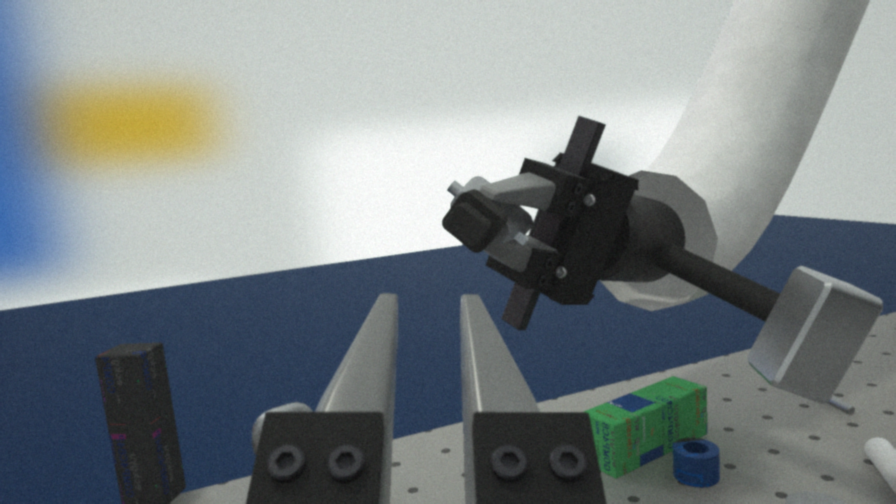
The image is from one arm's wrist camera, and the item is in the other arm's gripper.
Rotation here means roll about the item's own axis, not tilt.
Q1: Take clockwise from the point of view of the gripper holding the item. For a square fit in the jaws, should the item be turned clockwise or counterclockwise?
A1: Clockwise

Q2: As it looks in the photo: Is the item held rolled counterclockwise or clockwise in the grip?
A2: Clockwise

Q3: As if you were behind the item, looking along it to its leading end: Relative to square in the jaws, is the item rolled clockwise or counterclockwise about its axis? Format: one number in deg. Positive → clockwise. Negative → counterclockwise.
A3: -18

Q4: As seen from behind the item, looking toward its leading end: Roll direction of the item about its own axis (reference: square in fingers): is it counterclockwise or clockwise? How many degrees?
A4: Counterclockwise, 18°
